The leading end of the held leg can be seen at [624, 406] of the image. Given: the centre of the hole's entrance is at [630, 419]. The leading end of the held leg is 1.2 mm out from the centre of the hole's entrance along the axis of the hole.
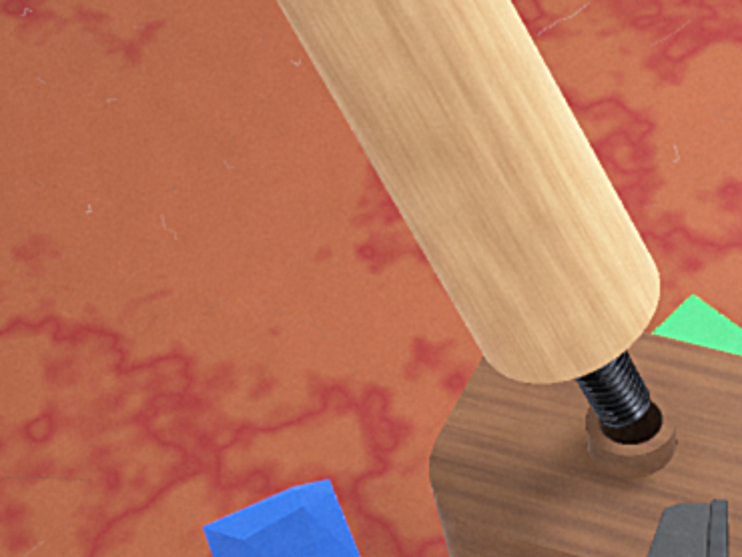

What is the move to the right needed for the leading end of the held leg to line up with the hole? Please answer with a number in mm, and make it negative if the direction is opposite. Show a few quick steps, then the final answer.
Leading end at [624, 406], hole at [630, 419]
Gap along the axis ≈ 1.2 mm
Pushed straight in, it lands at [624, 411]
Its miss has a component of 5.8 px to the left
Scale that way ≈ 7.33 px/mm
Offset = 5.8 / 7.33 = 0.8 mm
So: 0.8
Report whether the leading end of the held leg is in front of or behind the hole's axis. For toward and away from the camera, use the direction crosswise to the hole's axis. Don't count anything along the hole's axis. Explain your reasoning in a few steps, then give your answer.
Leading end at [624, 406], hole at [630, 419]
Gap along the axis ≈ 1.2 mm
Pushed straight in, it lands at [624, 411]
Its miss has a component of 8.6 px away from the viewer
Scale that way ≈ 5.63 px/mm
Offset = 8.6 / 5.63 = 1.5 mm
So: behind
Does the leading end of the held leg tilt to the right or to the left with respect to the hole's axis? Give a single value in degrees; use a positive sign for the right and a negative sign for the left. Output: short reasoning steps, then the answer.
Leading end at [624, 406]
50 mm back along its center line: [463, 122]
If it were straight, that would be at [607, 101]
The difference has a component of 145.9 px to the left
At about 9.57 px/mm, that's 145.9 / 9.57 = 15.2 mm
Its rear end leans asin(15.2 / 50) = 18° that way, so its leading end points to the right
So: 18
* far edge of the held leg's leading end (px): [623, 384]
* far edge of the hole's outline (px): [629, 395]
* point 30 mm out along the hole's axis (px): [622, 258]
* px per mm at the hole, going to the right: 7.3
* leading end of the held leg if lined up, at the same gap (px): [630, 414]
